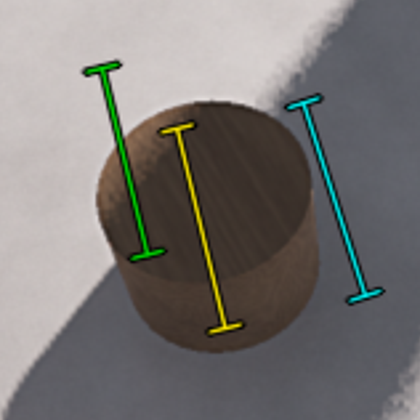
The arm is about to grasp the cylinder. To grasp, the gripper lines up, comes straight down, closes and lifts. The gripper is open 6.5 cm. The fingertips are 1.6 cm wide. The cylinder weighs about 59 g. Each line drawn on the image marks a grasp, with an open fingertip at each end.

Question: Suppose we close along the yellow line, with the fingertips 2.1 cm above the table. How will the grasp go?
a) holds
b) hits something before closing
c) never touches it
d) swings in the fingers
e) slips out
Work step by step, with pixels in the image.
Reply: Open fingertips: (177, 128) and (225, 328)
Way in: clear.
The fingers overlap it by 2.1 cm from their tips.
Width at the pads: 5.4 cm
Once gripped, the pads press on it head-on.
Weight: about 59 g
Center of mass: (214, 227), 0.3 cm horizontally from the middle of where it's gripped
The pads can hold that.
Answer: a
